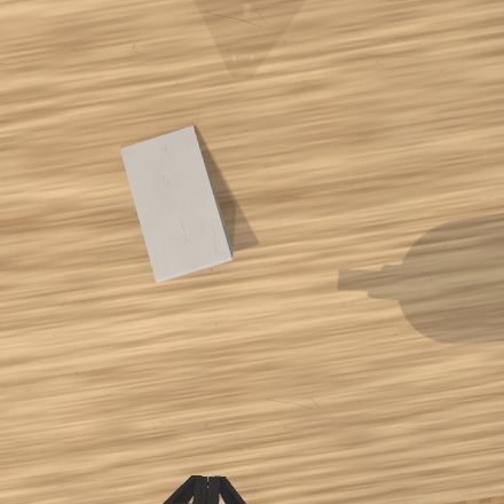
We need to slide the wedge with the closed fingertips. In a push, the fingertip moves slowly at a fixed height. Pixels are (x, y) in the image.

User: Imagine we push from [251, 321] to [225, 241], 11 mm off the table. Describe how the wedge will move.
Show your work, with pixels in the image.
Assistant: In the image, it goes mostly up.
The center of mass is at [182, 218].
The push's line passes right of the center of mass.
Pushing up, right of the center of mass, turns it counterclockwise.
Answer: It slides, and turns counterclockwise by about 10° (seen from above).
